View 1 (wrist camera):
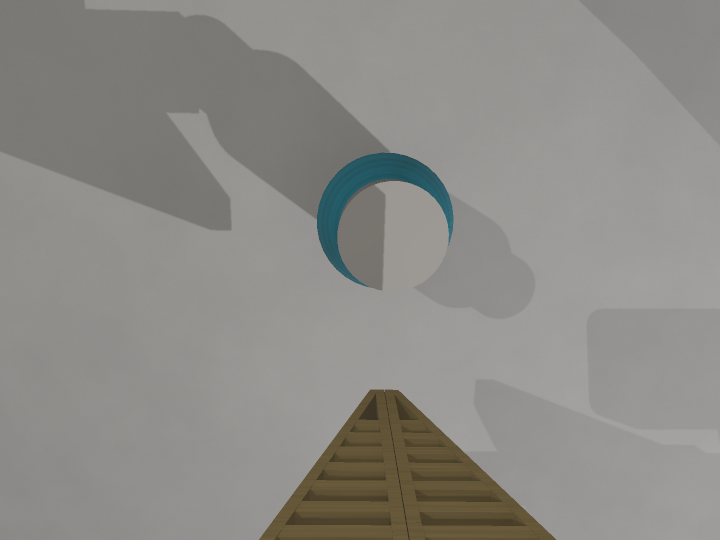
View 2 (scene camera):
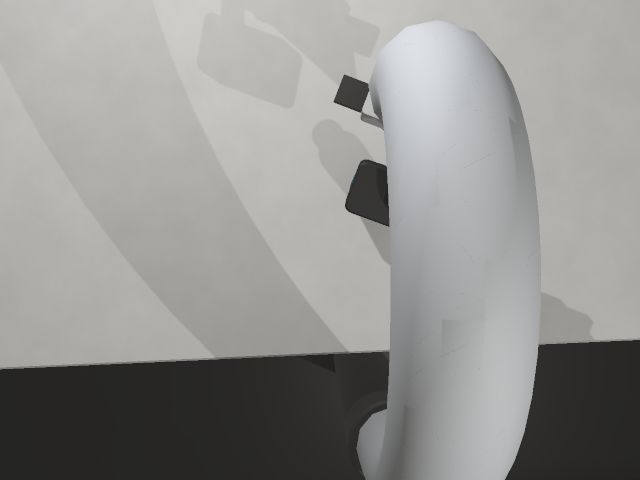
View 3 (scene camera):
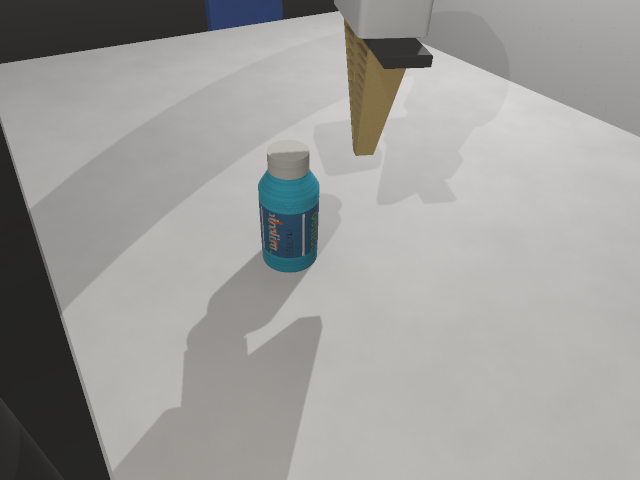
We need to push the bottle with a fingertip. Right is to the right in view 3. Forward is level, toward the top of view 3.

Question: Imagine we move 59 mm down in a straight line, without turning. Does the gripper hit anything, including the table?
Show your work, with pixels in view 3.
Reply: Path of the gripper's tip: [363, 152] to [355, 221]
Height above the table: 87 mm to 27 mm
Nothing is in the way.
Answer: No.
